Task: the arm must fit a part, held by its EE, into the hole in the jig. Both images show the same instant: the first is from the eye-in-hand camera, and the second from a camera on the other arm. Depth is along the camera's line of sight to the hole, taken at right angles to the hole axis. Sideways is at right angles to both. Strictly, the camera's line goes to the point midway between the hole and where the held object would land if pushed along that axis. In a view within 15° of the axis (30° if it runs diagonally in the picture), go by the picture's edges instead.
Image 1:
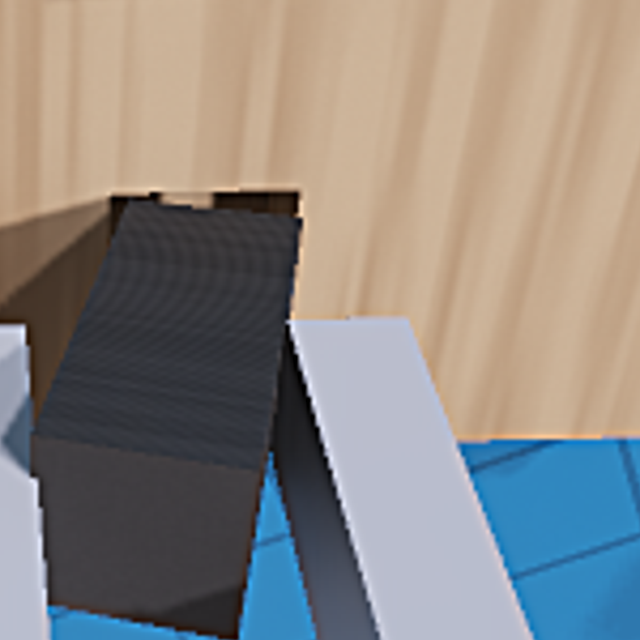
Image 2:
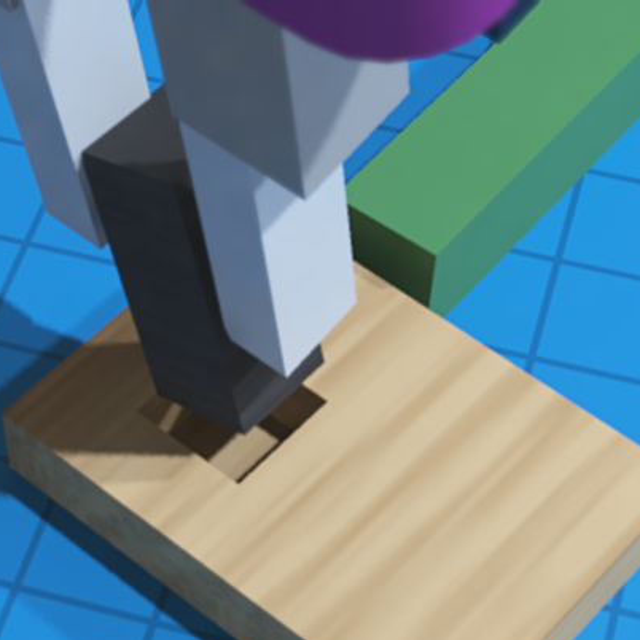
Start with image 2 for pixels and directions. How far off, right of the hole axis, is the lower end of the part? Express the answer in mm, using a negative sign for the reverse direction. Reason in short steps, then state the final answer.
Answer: Tip at x=240, y=379, hole at x=232, y=406
Gap along the axis ≈ 5.5 mm
Pushed straight in, it lands at x=240, y=399
Its miss has a component of 8.1 px right
Scale that way ≈ 6.06 px/mm
Offset = 8.1 / 6.06 = 1.3 mm
Final answer: 1.3
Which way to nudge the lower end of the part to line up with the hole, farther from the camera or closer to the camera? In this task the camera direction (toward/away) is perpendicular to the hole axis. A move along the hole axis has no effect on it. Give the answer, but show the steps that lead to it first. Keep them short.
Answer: Image 2: tip at x=240, y=379, hole at x=232, y=406
Image 1: tip at x=207, y=283, hole at x=197, y=274
Let g be the gap along the axis, d the offset away from image 2's camera, and s the offset to the right in image 2
s ≈ 1.3 mm
In image 2 it looks 4.4 mm out along the axis: 0.61 g + 0.79 d = 4.4
In image 1 it looks 1.3 mm out along the axis: 0.52 g - 0.8 d - 0.3 s = 1.3
Solving: g = 5.4 mm, d = 1.4 mm
Final answer: closer
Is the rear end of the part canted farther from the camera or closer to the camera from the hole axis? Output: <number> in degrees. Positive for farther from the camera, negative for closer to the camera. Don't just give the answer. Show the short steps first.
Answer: Tip at x=240, y=379
30 mm back along its center line: x=199, y=230
If it were straight, that would be at x=242, y=254
The difference has a component of 29.2 px farther from the camera
At about 5.0 px/mm, that's 29.2 / 5.0 = 5.8 mm
Its rear end leans asin(5.8 / 30) = 11° that way, so its tip points closer to the camera
Final answer: 11
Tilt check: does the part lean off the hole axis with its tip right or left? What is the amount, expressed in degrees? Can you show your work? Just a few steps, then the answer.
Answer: Tip at x=240, y=379
30 mm back along its center line: x=199, y=230
If it were straight, that would be at x=242, y=254
The difference has a component of 43.9 px left
At about 6.64 px/mm, that's 43.9 / 6.64 = 6.6 mm
Its rear end leans asin(6.6 / 30) = 13° that way, so its tip points right
Final answer: right, 13°
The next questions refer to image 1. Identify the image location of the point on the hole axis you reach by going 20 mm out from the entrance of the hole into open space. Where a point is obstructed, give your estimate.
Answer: x=227, y=364
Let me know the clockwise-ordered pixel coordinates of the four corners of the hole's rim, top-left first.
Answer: x=109, y=194, x=301, y=189, x=280, y=349, x=102, y=353
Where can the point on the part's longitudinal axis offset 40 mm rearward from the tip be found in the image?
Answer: x=151, y=486
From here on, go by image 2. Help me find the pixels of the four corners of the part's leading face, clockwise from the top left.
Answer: x=157, y=395, x=237, y=325, x=325, y=362, x=244, y=435
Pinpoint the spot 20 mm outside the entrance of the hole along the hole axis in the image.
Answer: x=232, y=327
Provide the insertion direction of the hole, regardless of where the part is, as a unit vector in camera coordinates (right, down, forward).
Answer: [0.01, 0.53, 0.85]
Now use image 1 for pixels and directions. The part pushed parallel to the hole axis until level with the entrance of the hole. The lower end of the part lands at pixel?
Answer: x=200, y=260
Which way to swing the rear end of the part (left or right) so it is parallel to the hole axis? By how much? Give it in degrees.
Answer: right, 16°
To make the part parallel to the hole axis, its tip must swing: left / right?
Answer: left
